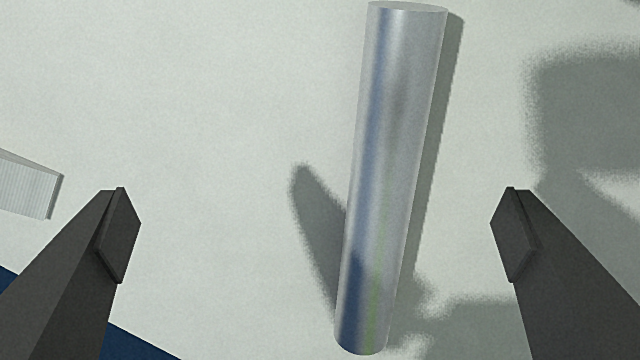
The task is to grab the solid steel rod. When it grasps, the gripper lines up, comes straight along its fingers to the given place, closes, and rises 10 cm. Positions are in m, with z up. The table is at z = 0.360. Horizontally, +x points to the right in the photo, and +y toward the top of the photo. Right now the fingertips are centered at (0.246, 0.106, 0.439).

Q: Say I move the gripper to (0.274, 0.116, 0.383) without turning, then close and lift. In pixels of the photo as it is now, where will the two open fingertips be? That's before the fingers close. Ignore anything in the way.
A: (258, 104) and (523, 104)

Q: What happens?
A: It slips out of the fingers as they lift.
